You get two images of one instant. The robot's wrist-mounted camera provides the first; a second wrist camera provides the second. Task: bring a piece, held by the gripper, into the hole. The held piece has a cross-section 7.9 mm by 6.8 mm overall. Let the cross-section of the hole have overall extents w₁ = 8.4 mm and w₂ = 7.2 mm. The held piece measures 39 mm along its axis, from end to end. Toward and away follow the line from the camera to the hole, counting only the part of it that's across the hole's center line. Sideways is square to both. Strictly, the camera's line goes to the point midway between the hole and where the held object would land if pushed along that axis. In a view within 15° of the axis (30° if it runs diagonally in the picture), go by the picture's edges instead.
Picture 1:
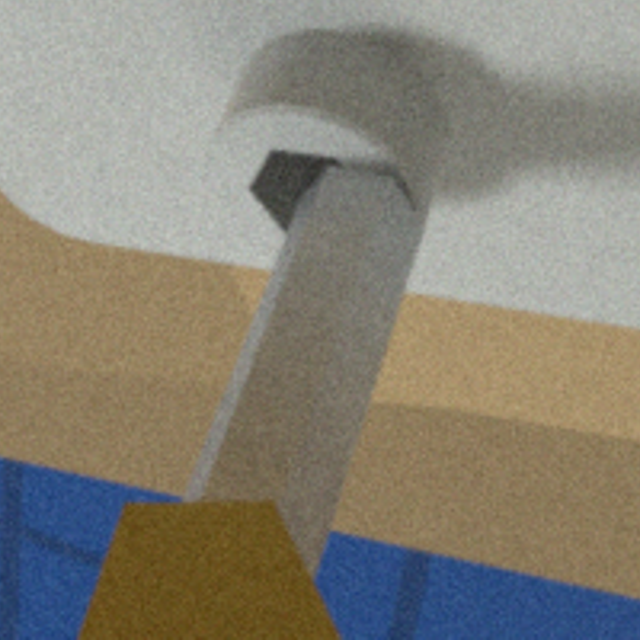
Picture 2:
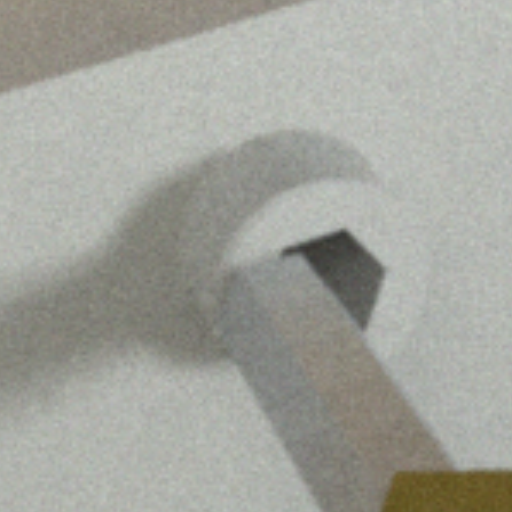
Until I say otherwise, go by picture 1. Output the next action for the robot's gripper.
Roll the piece 5 degrees anticlockwise, as seen from its tail end. Move the piece 3 mm to the left and 1 mm away from the viewer. Then guide it straight in.
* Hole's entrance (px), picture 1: [311, 197]
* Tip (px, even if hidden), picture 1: [363, 207]
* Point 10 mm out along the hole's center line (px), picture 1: [266, 311]
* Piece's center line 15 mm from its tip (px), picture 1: [299, 389]
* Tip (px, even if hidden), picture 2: [273, 308]
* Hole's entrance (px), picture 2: [324, 290]
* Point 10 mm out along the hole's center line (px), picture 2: [382, 372]
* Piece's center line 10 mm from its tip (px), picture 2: [328, 392]
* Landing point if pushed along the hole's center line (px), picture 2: [272, 306]
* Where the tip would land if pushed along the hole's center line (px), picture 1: [364, 206]
